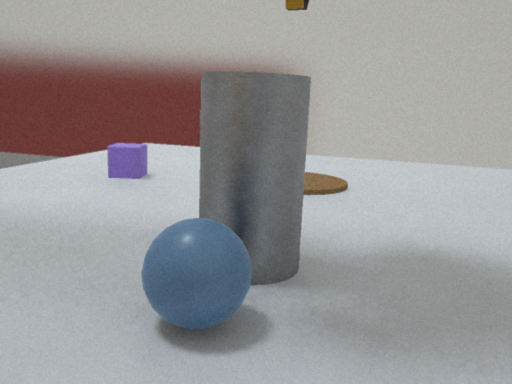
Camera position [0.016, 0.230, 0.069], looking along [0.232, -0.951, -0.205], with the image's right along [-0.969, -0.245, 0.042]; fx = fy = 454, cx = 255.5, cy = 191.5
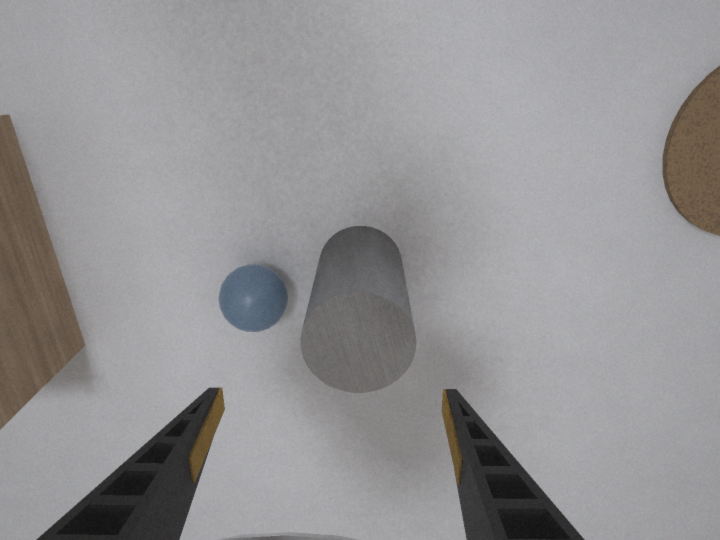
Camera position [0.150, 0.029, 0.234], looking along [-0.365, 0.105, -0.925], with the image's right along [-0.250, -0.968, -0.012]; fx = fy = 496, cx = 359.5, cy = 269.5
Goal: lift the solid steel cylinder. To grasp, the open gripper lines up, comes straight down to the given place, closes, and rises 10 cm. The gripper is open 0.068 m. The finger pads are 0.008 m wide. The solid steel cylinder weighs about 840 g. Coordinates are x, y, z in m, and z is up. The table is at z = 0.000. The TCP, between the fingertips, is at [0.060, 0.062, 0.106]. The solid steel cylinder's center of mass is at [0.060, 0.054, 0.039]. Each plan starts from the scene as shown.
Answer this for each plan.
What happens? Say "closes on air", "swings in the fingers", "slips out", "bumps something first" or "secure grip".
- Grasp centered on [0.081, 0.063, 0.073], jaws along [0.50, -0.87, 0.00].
slips out
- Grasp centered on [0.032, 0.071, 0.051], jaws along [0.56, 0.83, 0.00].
closes on air
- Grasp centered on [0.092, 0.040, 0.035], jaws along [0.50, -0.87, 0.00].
bumps something first
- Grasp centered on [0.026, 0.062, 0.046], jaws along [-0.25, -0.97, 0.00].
closes on air
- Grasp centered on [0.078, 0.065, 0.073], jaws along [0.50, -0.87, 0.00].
slips out
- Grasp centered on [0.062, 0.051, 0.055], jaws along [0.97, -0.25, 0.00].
secure grip
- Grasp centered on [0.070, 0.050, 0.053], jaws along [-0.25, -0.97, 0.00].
secure grip
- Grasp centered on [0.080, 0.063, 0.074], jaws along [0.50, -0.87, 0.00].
slips out
